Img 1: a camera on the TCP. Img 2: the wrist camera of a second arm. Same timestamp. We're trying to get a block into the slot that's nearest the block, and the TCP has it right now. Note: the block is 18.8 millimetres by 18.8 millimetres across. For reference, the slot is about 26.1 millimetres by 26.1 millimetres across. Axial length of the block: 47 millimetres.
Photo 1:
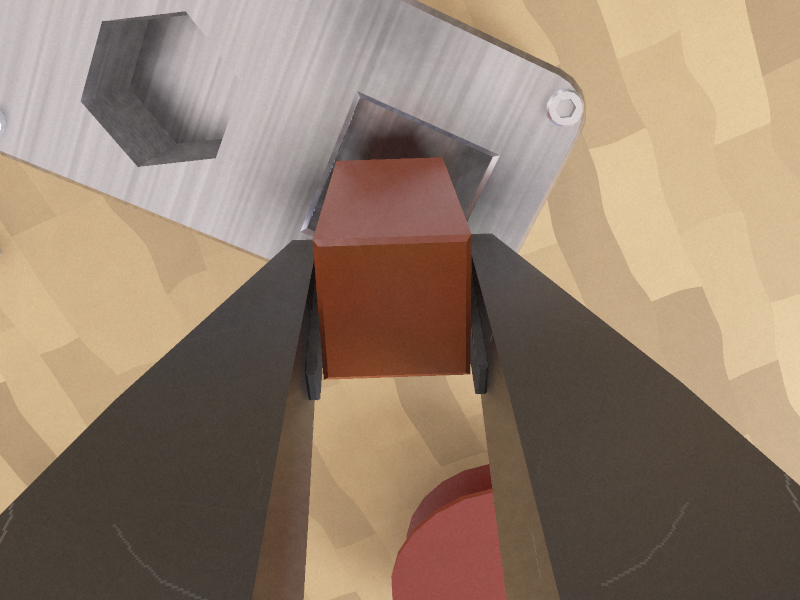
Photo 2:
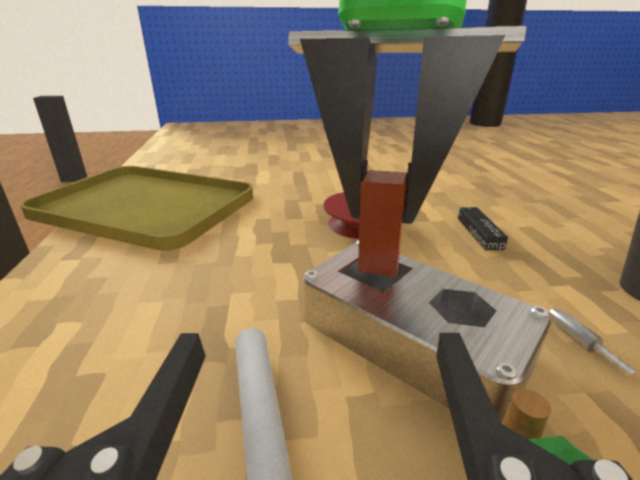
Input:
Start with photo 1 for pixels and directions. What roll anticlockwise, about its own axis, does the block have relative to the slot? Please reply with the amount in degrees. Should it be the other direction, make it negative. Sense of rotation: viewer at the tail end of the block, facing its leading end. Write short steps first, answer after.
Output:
Across its leading end, its midline runs from (343, 211) to (438, 207)
Matched to the slot, that would run from (347, 190) to (434, 227)
So it's rolled about 25° anticlockwise
Final answer: 25

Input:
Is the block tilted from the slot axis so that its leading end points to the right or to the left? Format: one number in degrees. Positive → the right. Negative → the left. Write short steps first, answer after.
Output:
Leading end at (391, 209)
30 mm back along its center line: (393, 265)
If it were straight, that would be at (388, 263)
The difference has a component of 4.4 px to the right
At about 6.96 px/mm, that's 4.4 / 6.96 = 0.6 mm
Its tail end leans asin(0.6 / 30) = 1° that way, so its leading end points to the left
Final answer: -1

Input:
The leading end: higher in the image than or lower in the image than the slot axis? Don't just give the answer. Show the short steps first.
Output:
Leading end at (391, 209), slot at (398, 194)
Gap along the axis ≈ 1.5 mm
Pushed straight in, it lands at (391, 207)
Its miss has a component of 13.2 px toward the bottom of the picture
Scale that way ≈ 5.31 px/mm
Offset = 13.2 / 5.31 = 2.5 mm
Final answer: Lower

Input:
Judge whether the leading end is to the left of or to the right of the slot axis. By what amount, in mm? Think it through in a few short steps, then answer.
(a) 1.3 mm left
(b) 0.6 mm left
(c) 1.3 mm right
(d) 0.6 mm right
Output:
Leading end at (391, 209), slot at (398, 194)
Gap along the axis ≈ 1.5 mm
Pushed straight in, it lands at (391, 207)
Its miss has a component of 6.9 px to the left
Scale that way ≈ 5.43 px/mm
Offset = 6.9 / 5.43 = 1.3 mm
Final answer: a

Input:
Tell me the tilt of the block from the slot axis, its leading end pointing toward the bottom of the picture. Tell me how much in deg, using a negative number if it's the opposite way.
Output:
-1

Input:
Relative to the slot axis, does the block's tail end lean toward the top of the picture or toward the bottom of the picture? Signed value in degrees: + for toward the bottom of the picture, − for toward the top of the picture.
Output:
1
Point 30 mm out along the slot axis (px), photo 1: (397, 243)
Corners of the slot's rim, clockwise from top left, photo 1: (359, 97), (493, 157), (433, 281), (306, 229)
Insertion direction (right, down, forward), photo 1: [0.00, -0.36, 0.93]
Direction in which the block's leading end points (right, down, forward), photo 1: [-0.02, -0.37, 0.93]
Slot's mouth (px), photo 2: (375, 269)
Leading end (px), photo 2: (379, 265)
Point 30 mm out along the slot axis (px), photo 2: (380, 215)
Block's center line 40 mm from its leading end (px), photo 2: (384, 190)
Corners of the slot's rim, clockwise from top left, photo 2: (339, 271), (369, 251), (411, 268), (383, 291)
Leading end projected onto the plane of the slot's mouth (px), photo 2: (379, 267)

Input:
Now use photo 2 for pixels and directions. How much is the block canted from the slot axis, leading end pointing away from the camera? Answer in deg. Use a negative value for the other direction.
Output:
-1
